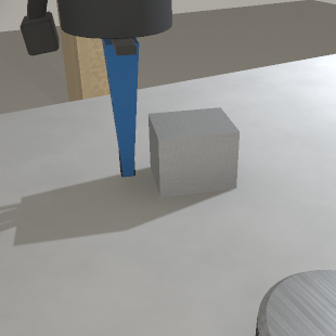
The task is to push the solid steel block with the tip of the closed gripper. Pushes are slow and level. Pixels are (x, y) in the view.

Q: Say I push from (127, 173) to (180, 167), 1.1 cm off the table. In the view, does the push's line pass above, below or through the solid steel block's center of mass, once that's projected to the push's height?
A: Through it

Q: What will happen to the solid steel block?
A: It slides along with almost no turn.
